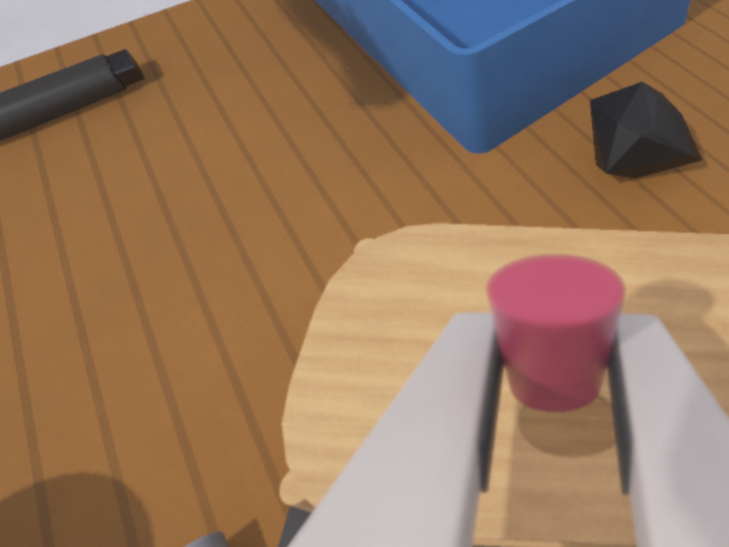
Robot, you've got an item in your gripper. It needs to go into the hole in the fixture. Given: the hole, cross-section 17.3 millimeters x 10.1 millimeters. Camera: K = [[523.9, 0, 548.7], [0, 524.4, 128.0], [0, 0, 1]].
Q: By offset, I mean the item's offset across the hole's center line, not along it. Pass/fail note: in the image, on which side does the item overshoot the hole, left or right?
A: Left
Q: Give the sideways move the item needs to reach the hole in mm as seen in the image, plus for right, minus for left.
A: +2.6 mm
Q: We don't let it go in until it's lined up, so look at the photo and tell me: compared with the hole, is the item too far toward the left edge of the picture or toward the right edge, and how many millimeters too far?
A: Toward the left edge, 2.6 mm
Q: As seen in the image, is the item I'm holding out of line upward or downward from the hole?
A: upward
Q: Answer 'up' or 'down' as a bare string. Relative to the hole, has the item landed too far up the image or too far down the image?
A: up
